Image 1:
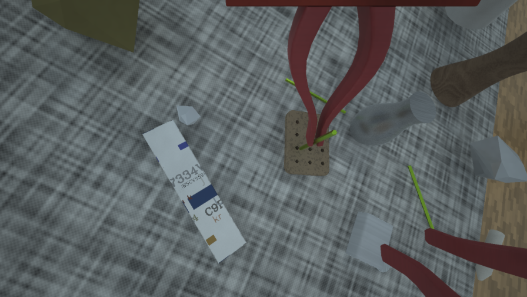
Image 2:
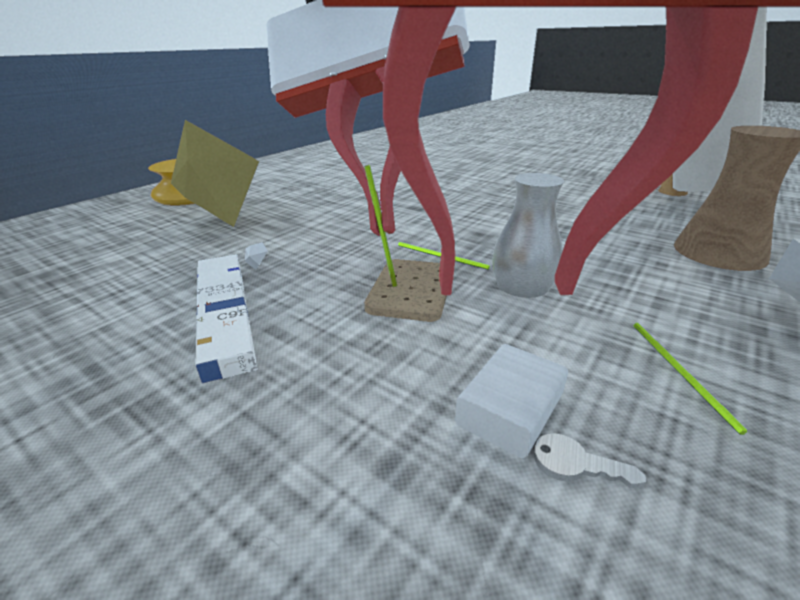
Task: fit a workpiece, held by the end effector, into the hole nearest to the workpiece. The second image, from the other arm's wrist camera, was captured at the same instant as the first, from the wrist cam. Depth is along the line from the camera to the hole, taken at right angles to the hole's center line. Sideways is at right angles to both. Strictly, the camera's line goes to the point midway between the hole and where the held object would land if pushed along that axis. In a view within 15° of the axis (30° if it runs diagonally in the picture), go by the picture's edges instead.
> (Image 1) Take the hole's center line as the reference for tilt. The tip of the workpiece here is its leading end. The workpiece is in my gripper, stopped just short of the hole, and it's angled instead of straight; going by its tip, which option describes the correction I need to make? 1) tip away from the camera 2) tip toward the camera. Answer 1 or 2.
2
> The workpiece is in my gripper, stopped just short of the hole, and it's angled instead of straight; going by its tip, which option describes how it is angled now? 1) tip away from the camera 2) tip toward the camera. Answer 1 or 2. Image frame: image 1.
1
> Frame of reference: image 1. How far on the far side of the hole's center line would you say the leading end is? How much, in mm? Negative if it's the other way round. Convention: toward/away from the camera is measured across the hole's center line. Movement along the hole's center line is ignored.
+2.8
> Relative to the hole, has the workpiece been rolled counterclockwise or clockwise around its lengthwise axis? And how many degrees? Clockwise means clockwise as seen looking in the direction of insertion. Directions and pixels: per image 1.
Hard to tell from this view: somewhere between 40 deg clockwise and 24 deg counterclockwise. I'd look again from closer, or from another side.
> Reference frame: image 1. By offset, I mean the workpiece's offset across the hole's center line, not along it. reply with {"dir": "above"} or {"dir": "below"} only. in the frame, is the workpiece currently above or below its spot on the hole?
{"dir": "below"}
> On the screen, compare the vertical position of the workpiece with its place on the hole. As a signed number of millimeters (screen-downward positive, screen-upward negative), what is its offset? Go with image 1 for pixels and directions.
+2.1 mm
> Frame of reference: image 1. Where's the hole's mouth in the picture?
(297, 147)
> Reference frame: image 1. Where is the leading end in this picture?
(300, 148)
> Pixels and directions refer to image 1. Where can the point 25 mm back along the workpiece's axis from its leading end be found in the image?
(308, 144)
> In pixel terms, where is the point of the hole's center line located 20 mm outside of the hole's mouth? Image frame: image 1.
(306, 143)
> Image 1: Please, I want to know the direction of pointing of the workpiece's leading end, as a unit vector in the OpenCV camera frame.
[-0.09, 0.13, 0.99]
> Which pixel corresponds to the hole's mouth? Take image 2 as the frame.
(389, 285)
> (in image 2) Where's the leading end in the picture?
(394, 286)
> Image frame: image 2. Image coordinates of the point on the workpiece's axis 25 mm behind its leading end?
(386, 249)
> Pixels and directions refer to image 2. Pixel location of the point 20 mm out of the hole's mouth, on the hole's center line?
(388, 256)
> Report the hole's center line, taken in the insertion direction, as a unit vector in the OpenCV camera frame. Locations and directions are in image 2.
[0.02, 0.85, 0.53]
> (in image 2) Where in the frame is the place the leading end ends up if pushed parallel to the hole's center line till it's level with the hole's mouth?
(394, 286)
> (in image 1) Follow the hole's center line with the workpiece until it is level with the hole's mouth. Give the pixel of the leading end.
(300, 148)
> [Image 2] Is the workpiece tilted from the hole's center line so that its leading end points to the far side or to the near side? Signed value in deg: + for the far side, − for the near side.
+1
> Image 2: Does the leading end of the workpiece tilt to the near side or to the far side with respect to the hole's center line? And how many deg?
1 deg to the far side
